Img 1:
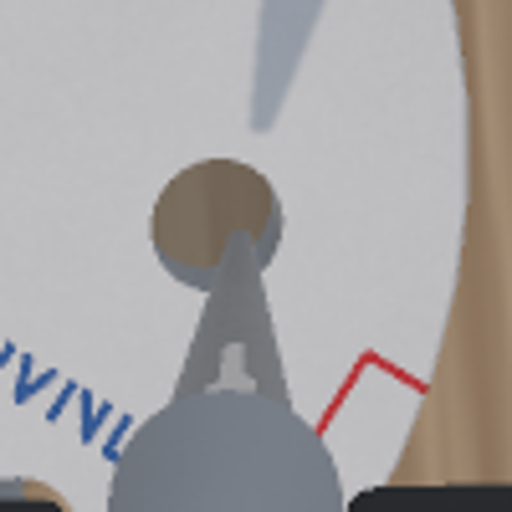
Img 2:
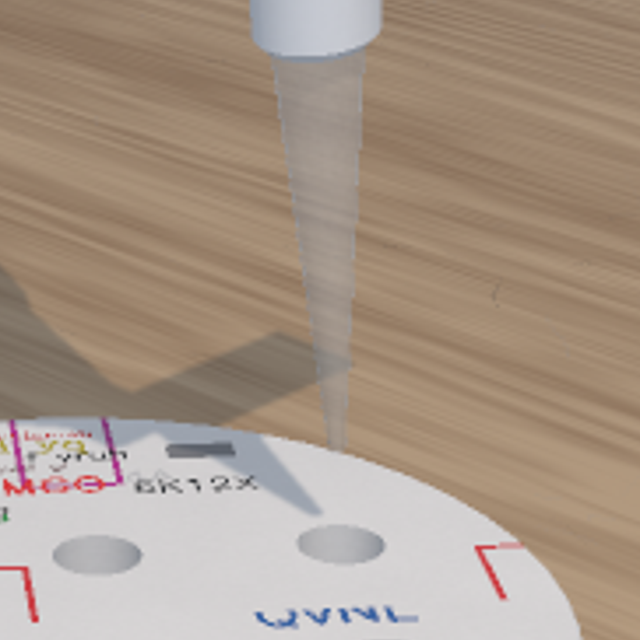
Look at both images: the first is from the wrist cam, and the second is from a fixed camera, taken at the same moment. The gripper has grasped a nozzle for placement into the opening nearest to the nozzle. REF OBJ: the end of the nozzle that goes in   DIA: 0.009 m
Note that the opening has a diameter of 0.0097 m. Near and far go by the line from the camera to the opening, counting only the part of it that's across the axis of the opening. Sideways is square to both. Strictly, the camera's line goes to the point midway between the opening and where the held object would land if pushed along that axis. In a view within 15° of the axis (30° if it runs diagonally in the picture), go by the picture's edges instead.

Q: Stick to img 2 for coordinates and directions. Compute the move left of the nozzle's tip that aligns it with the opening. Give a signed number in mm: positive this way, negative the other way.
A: -1
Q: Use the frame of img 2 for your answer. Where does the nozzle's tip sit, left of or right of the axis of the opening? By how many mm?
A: 1 mm left
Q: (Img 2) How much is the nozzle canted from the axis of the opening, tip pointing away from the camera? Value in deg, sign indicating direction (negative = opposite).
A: 7
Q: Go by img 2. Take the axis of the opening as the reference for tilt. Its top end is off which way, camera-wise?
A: Toward the camera.
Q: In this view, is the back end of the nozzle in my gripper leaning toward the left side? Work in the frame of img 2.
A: Yes
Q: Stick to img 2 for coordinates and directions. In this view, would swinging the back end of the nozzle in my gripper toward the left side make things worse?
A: Yes
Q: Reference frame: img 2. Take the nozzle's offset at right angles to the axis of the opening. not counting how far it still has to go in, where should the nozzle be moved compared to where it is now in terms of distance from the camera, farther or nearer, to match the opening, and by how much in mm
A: nearer, 1 mm
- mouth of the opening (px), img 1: [217, 225]
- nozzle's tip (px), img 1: [240, 242]
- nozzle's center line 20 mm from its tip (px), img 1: [234, 343]
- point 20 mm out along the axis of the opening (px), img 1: [256, 314]
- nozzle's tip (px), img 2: [336, 448]
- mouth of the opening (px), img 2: [340, 544]
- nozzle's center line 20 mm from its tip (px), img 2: [328, 274]
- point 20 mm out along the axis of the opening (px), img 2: [353, 368]
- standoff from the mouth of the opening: 10 mm
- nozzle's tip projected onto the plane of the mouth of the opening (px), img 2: [331, 537]
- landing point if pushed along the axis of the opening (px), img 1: [220, 200]
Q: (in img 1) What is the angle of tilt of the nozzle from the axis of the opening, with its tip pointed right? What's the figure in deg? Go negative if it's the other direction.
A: 8
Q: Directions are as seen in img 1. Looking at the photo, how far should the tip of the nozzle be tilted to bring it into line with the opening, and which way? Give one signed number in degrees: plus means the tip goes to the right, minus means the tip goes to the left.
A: -8°
